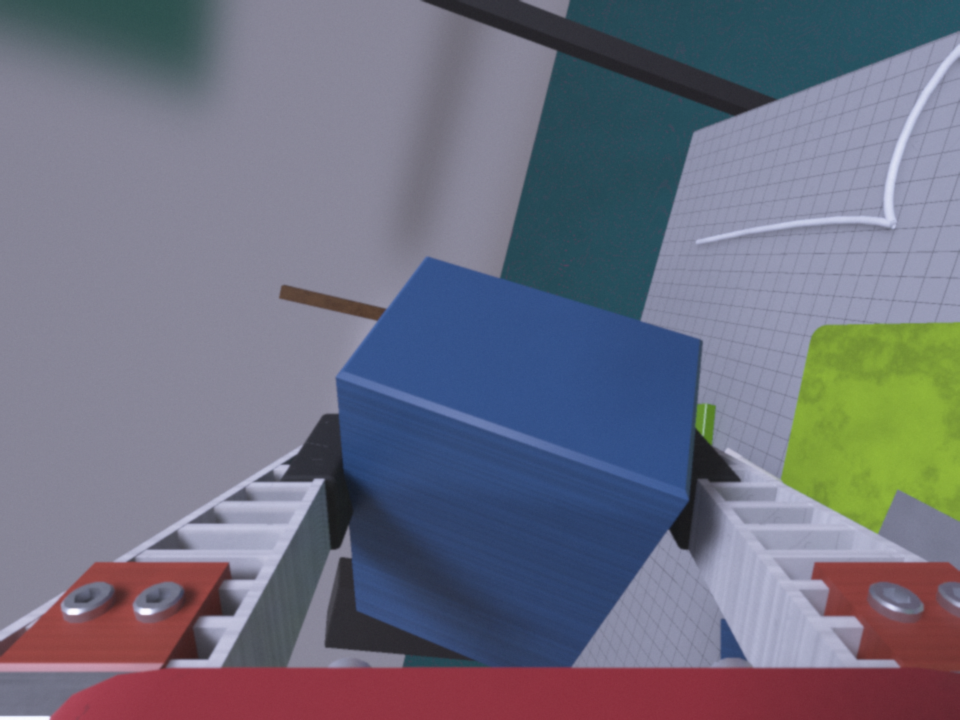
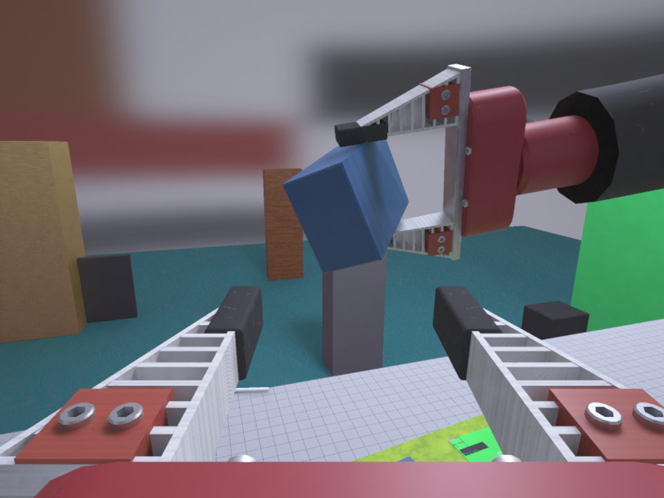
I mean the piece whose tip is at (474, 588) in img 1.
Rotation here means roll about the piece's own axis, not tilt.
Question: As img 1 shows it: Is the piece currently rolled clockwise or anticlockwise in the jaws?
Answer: Clockwise

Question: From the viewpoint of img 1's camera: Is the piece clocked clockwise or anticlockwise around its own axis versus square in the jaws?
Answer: Clockwise
